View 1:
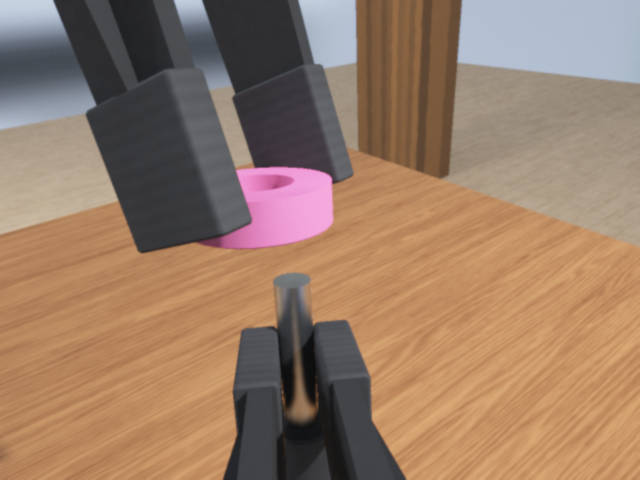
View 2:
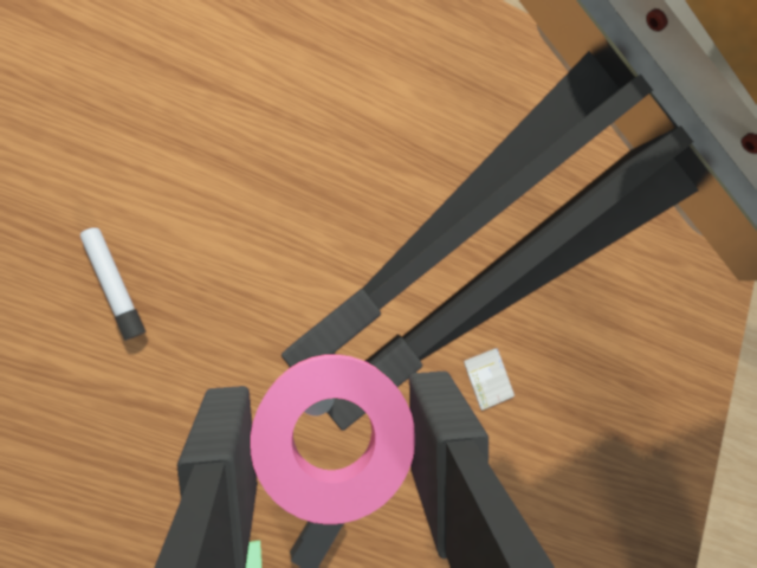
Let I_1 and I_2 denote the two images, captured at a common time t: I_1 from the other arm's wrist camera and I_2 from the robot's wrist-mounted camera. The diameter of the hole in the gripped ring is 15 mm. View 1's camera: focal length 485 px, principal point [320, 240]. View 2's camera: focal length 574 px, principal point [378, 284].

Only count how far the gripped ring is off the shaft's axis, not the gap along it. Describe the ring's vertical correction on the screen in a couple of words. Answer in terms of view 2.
Move it up

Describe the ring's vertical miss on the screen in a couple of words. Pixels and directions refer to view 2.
Too far down

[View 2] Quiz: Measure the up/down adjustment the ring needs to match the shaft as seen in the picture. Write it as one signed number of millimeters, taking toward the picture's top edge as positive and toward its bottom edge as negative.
+5 mm

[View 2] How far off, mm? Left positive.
-3 mm
